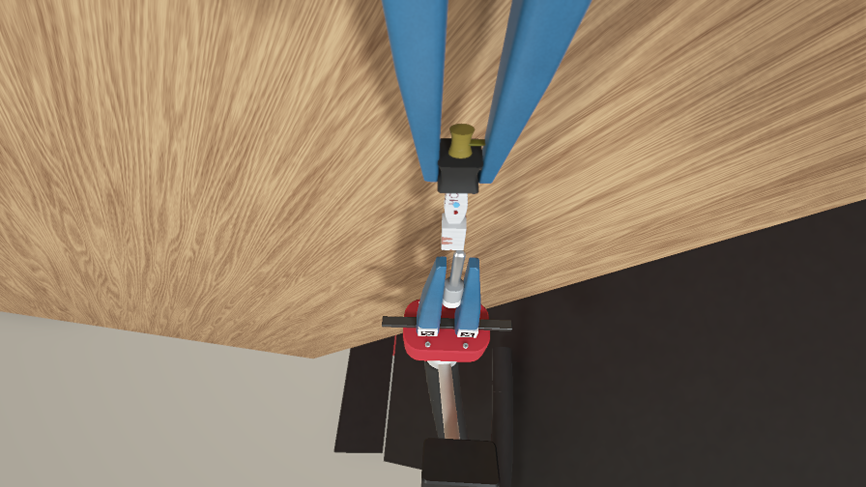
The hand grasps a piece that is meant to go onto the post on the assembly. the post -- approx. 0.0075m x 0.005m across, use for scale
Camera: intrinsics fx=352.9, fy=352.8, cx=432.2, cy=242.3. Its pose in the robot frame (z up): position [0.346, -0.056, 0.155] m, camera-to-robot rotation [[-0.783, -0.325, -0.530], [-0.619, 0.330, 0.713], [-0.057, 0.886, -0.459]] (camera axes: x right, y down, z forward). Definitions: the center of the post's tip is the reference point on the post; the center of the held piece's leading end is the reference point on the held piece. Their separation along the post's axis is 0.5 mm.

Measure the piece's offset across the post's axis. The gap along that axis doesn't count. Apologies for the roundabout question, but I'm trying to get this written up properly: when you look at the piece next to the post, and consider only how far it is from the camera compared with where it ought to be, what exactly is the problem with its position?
It's too far from the camera

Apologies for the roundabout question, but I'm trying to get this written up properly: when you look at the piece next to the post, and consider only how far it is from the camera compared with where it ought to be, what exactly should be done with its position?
Move it closer to the camera

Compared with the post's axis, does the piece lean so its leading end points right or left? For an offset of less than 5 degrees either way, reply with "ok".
ok

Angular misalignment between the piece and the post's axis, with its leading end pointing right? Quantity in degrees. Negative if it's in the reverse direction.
2

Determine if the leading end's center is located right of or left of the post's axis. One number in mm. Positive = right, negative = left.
-5.4

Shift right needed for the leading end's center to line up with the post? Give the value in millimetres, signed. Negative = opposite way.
5.4

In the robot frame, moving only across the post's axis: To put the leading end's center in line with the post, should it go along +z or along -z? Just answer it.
+z

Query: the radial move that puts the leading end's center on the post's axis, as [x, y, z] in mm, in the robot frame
[-3.6, -3.2, 5.9]

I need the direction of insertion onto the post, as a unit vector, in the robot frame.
[-0.60, 0.80, 0.07]

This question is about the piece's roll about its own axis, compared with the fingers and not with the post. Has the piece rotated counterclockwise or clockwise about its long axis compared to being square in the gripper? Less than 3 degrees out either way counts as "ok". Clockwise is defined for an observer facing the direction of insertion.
ok

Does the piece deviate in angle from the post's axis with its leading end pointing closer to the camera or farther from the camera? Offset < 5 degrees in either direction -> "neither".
neither
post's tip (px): (459, 252)
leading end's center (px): (452, 242)
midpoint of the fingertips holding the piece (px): (457, 176)
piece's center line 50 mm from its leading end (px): (457, 185)
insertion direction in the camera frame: [-0.02, 0.52, 0.85]
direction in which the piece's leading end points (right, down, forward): [0.00, 0.56, 0.83]
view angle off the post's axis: 30 degrees
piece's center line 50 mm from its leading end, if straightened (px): (459, 189)
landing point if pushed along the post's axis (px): (452, 243)
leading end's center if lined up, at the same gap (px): (460, 251)
